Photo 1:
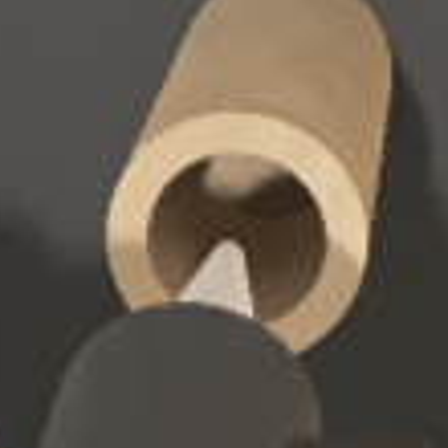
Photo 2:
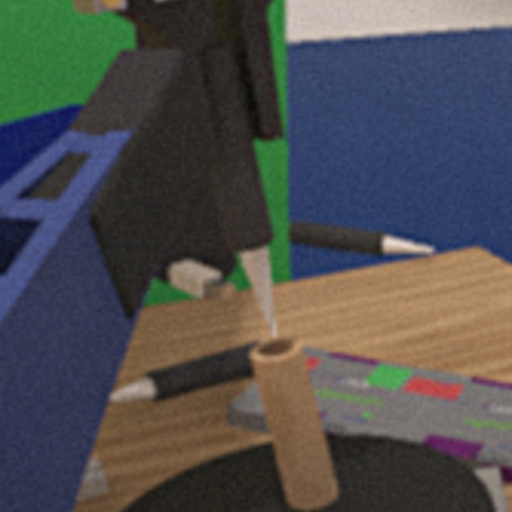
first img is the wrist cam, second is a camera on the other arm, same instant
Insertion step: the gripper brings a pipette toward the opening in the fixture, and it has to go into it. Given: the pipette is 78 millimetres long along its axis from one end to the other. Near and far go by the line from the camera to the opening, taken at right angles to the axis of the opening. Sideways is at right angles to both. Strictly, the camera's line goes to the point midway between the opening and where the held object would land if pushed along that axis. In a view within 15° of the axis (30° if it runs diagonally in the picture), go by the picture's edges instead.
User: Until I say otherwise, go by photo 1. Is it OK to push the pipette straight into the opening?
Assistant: No. Tilt the pipette's back end 3 degrees toward the camera, pivoting on its tip. Then slide it straight in.
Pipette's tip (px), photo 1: (228, 255)
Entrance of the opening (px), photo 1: (237, 240)
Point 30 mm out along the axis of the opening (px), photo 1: (190, 397)
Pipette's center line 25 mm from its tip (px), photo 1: (190, 417)
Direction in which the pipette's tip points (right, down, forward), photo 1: [0.00, -0.39, 0.92]
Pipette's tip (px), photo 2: (273, 334)
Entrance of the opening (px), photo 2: (276, 348)
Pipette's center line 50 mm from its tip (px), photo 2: (232, 154)
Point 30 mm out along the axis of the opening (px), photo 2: (253, 245)
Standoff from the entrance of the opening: 4.2 mm
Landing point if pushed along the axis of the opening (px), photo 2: (277, 348)
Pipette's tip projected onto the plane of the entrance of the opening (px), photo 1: (234, 236)
